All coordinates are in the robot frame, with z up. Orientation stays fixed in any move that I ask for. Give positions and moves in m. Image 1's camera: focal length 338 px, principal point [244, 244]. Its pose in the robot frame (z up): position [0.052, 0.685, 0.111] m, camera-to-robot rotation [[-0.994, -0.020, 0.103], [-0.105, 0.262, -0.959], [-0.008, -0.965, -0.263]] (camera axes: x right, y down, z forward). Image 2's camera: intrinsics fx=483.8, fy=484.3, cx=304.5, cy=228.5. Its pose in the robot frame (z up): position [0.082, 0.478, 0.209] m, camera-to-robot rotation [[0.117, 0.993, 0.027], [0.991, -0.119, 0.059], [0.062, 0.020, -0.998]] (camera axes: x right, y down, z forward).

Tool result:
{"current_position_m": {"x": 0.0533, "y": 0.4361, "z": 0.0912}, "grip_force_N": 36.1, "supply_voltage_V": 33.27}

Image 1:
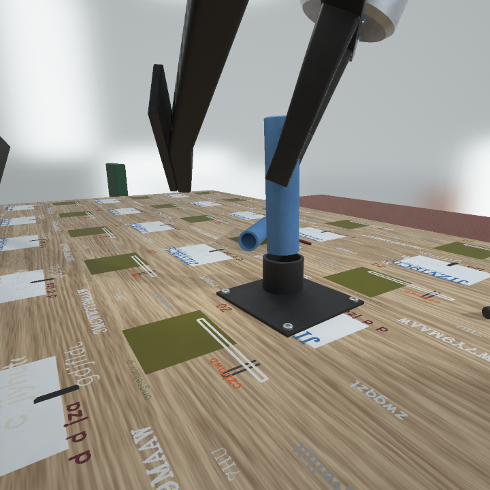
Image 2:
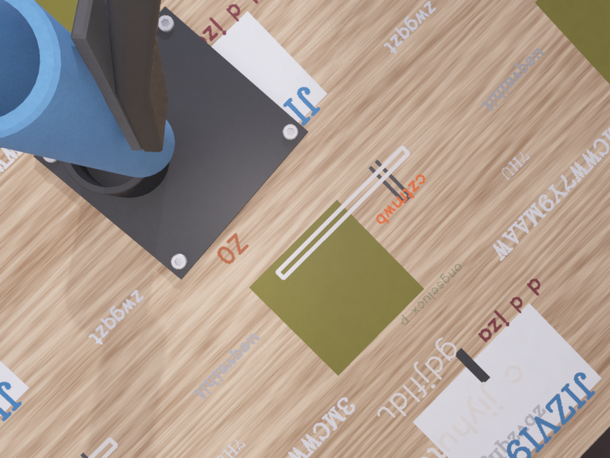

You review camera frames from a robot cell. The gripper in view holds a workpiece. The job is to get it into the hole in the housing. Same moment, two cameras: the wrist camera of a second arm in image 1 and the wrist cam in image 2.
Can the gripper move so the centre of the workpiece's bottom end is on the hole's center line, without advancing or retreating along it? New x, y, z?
{"x": 0.0527, "y": 0.4223, "z": 0.0912}
